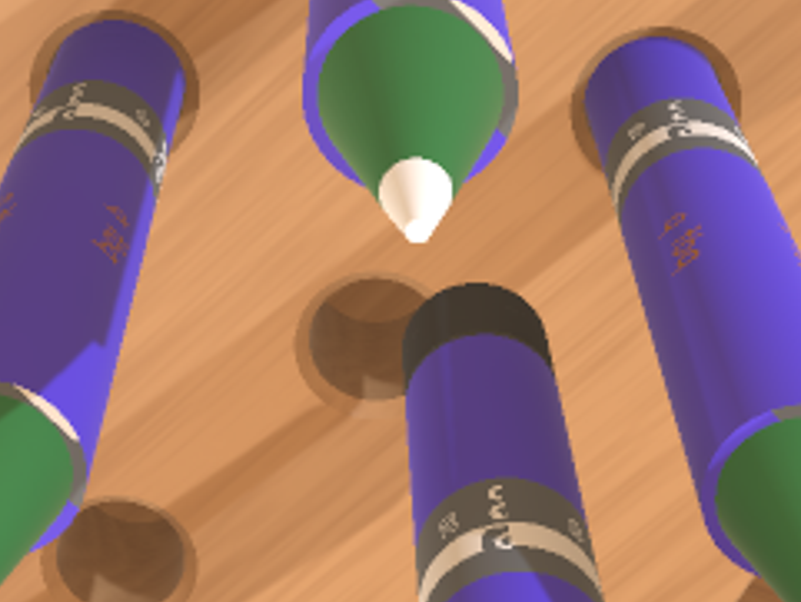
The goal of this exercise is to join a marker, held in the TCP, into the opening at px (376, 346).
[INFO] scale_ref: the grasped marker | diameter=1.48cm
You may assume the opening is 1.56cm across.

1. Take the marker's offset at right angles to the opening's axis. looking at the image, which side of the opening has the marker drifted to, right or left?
right

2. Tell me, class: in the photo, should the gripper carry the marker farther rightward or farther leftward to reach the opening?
It should carry it farther leftward.

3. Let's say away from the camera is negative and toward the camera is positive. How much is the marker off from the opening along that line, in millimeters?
+11.8 mm
